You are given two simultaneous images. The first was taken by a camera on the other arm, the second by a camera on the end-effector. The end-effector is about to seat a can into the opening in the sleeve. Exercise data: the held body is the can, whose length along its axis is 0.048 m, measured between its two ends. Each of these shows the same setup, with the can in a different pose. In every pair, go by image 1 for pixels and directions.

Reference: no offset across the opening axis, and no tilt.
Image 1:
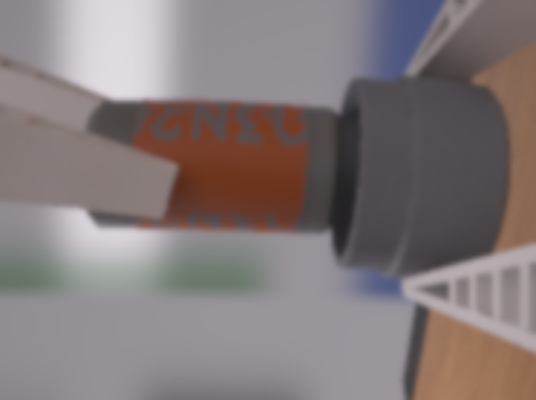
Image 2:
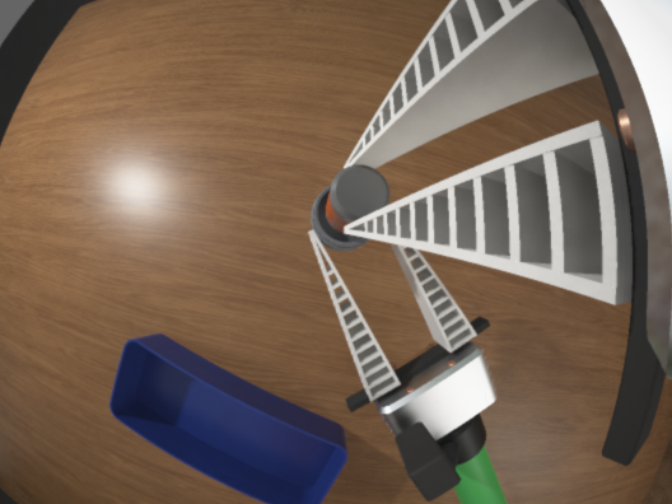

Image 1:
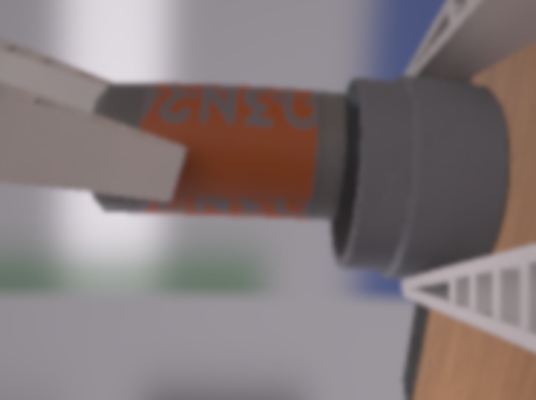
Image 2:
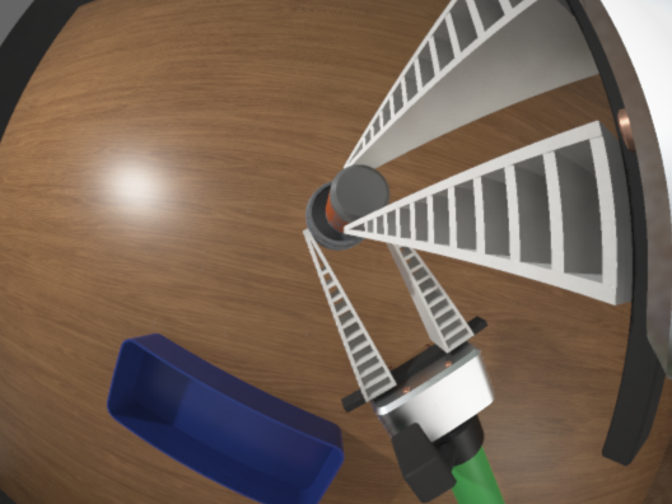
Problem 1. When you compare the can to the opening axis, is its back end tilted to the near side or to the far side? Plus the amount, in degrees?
0°
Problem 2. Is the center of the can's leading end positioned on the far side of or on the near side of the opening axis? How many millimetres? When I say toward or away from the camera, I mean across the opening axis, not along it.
Near side, 1.6 mm
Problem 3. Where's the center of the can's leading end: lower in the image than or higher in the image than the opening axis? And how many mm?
Higher, 3.0 mm
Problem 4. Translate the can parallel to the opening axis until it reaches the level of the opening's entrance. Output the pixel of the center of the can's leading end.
[346, 157]

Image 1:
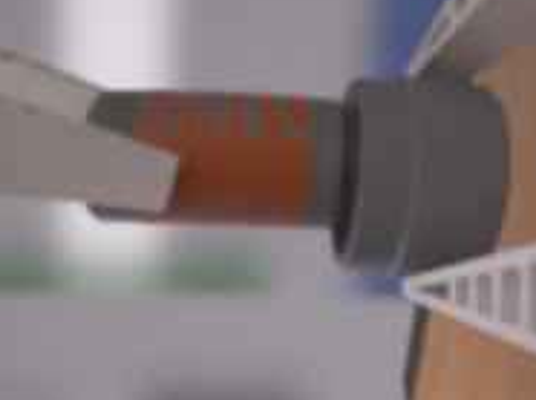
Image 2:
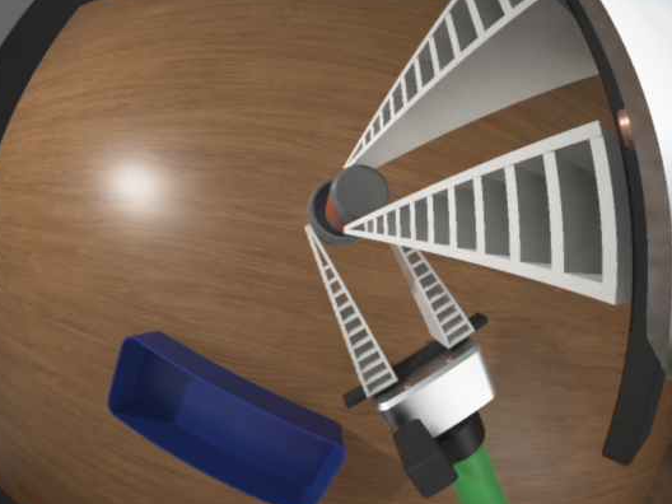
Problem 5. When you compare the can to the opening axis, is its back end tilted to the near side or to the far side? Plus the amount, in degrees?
0°
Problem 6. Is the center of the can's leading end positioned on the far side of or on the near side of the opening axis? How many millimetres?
Near side, 3.7 mm
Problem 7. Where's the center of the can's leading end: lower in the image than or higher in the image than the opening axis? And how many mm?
Higher, 1.4 mm
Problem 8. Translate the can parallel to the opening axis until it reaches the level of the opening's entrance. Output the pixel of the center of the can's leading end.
[347, 165]

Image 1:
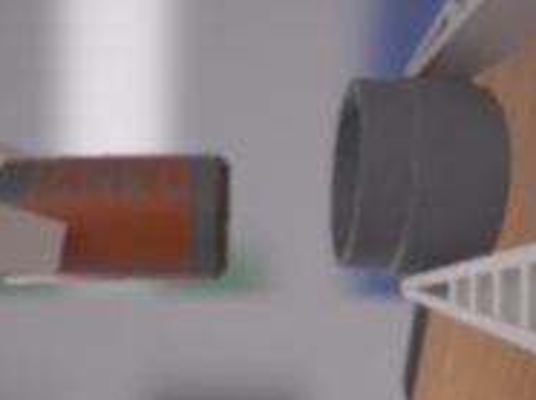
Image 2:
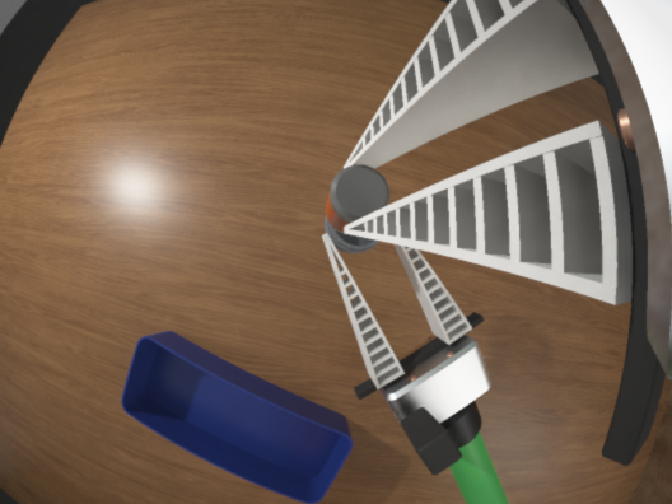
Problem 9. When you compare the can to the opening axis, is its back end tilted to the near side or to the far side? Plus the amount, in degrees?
Far side, 1°
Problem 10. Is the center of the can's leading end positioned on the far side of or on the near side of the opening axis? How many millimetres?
Far side, 3.7 mm
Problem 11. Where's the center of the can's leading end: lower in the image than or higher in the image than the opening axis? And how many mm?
Lower, 10.2 mm
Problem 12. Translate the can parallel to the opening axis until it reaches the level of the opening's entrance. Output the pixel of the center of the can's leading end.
[337, 222]

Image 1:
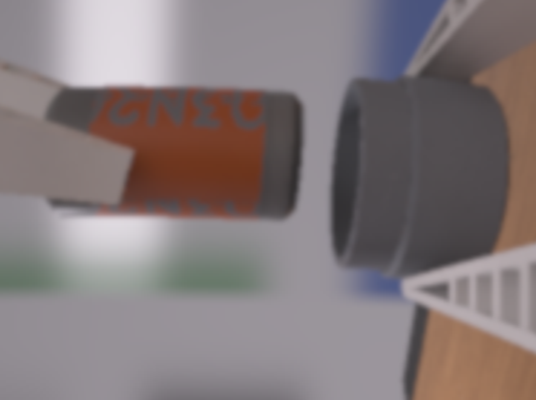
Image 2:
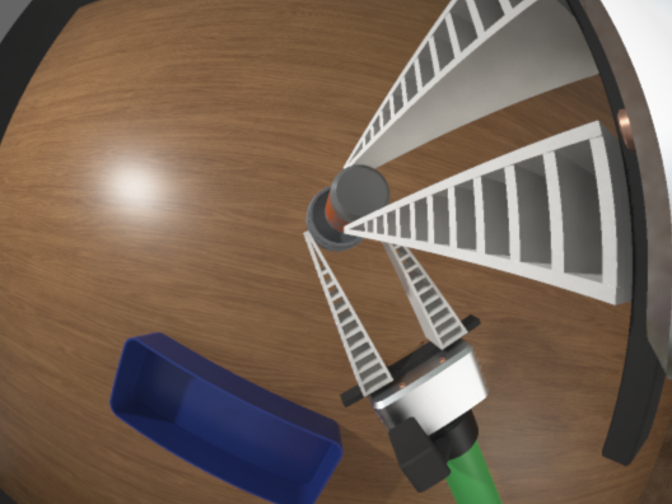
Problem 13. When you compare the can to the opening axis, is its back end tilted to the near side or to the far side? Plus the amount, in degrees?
0°
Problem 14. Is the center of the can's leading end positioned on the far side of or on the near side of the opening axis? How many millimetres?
Near side, 1.1 mm
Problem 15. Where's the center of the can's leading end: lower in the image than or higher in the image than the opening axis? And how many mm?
Higher, 2.4 mm
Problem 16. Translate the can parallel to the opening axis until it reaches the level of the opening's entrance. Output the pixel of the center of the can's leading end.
[346, 160]
